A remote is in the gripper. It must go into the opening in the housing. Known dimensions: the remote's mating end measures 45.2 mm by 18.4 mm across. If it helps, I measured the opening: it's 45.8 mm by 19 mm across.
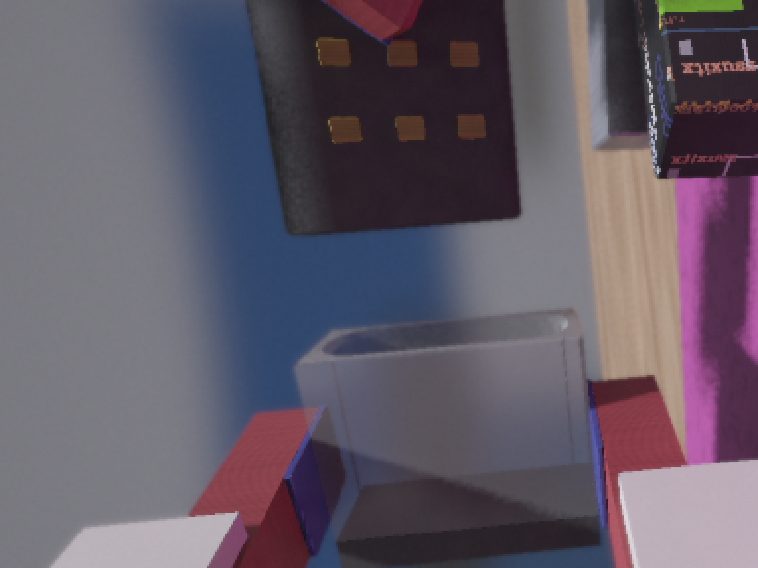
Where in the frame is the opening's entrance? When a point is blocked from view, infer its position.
(447, 333)
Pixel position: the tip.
(409, 226)
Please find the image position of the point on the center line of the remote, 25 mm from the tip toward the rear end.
(391, 86)
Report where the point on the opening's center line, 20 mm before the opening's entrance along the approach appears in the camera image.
(431, 230)
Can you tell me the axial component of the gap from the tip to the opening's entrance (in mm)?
20.8 mm
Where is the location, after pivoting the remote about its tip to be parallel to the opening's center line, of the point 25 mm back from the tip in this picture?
(386, 86)
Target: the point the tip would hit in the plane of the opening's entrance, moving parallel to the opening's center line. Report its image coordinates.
(426, 329)
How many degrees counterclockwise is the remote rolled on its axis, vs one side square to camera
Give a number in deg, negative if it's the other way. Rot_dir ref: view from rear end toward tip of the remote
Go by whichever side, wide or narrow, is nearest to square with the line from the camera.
14.0
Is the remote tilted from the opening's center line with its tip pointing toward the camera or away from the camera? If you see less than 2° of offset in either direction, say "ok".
toward
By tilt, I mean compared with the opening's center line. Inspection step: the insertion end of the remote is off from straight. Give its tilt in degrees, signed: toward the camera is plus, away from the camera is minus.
2.7°
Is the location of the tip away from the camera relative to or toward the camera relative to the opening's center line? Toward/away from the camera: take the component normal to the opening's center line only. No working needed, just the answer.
away
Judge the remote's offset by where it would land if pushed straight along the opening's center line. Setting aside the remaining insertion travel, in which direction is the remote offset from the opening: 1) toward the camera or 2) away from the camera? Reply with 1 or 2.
2
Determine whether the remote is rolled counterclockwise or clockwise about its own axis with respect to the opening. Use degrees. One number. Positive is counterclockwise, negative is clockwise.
23.6
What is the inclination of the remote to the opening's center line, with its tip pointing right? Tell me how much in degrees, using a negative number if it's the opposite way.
-2.1
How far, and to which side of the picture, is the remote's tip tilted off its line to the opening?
2.1° to the left
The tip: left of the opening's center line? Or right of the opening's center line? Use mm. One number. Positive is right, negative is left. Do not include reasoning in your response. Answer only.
-4.0
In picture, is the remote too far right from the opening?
No
